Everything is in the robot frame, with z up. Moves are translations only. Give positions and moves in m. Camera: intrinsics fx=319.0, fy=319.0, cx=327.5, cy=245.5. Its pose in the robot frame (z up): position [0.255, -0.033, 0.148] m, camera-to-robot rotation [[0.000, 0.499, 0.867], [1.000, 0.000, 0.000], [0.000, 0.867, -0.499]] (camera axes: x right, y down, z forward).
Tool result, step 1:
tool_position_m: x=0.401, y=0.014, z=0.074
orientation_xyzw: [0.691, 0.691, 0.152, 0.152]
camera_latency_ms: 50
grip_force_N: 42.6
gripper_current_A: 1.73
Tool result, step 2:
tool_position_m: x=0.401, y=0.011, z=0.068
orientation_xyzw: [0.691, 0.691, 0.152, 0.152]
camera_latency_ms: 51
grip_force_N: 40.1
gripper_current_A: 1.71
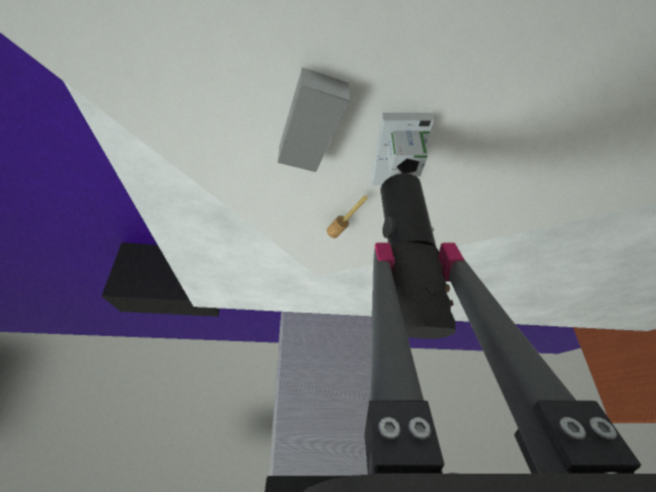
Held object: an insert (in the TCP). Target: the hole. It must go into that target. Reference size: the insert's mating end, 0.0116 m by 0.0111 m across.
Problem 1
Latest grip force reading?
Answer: 40.1 N
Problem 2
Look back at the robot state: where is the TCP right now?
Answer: x=0.401, y=0.011, z=0.068
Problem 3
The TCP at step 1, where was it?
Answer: x=0.401, y=0.014, z=0.074
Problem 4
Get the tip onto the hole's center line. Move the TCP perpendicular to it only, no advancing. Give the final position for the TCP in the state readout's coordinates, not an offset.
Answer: x=0.399, y=0.017, z=0.068
